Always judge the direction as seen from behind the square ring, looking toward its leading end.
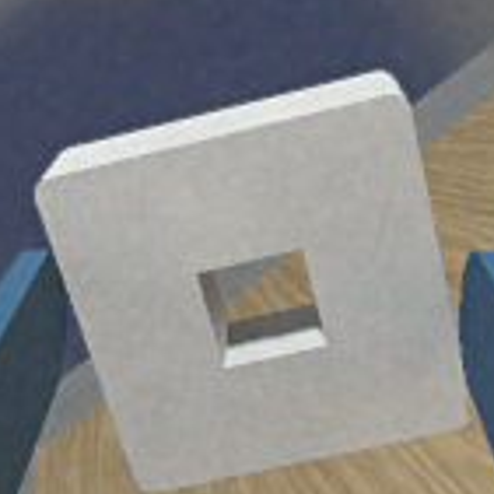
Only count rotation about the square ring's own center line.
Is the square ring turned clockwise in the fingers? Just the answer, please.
No
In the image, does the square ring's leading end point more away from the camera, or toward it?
Away
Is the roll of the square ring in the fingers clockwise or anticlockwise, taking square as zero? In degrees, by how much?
Anticlockwise, 14 deg
